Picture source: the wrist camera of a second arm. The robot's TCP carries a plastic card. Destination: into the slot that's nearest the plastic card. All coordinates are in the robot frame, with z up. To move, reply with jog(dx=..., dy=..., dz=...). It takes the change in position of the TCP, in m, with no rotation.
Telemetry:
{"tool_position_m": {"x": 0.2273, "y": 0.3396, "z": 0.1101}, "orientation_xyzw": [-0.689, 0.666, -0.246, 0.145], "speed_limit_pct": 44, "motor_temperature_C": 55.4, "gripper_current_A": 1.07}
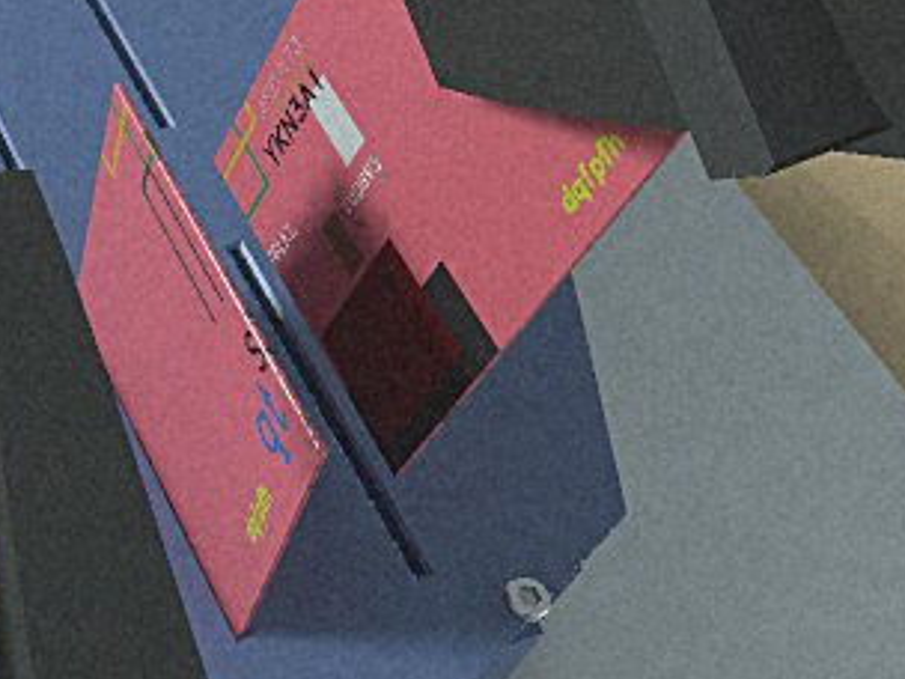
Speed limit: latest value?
44%

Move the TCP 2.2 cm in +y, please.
jog(dx=0.0000, dy=0.0220, dz=0.0000)
